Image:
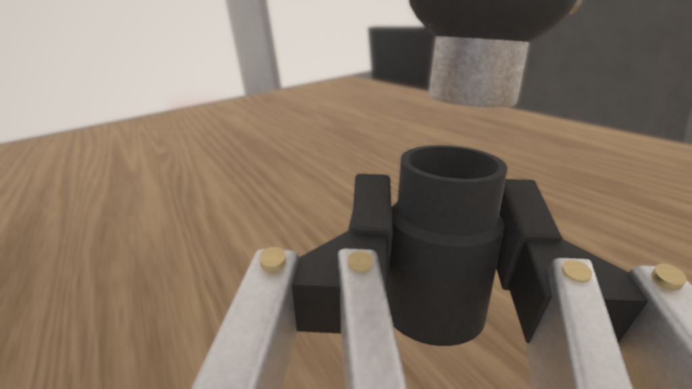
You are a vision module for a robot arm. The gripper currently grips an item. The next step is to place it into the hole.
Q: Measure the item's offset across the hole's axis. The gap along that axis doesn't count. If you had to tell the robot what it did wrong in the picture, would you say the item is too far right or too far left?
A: I'd say it's too far right.
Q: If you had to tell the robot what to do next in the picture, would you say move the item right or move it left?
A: I'd say move it left.
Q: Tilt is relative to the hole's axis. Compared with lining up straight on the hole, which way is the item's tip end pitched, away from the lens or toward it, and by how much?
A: Toward the lens, 5°
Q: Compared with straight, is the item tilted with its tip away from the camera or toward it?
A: It's tilted with its tip toward the camera.
